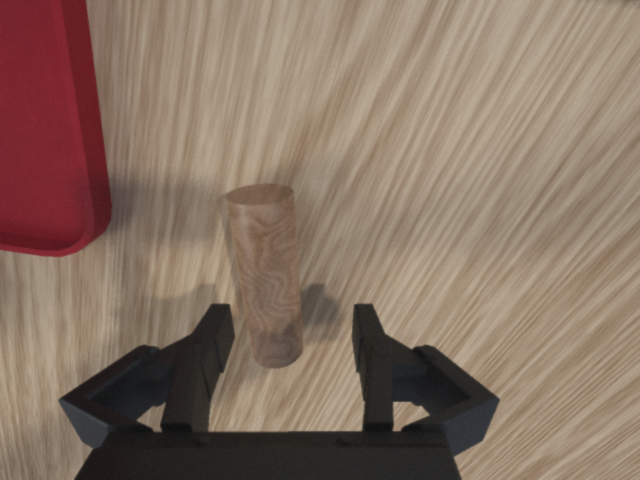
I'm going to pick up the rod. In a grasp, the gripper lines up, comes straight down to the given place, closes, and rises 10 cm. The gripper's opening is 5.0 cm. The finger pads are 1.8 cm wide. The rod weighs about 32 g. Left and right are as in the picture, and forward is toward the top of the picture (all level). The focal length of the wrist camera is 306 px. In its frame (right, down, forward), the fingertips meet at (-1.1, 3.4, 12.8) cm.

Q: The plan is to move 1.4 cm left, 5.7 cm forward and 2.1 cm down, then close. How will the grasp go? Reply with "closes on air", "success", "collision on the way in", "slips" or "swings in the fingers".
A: closes on air

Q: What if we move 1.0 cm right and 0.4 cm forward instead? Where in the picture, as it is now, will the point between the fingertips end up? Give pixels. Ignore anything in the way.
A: (317, 312)

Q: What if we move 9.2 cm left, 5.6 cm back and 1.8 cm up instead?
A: (88, 446)

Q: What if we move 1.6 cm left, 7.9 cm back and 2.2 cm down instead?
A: (273, 397)

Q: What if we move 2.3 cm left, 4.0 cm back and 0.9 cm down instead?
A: (252, 368)

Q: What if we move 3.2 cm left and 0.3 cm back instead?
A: (218, 327)

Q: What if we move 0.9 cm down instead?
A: (294, 306)

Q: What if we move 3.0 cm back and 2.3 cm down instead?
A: (298, 334)
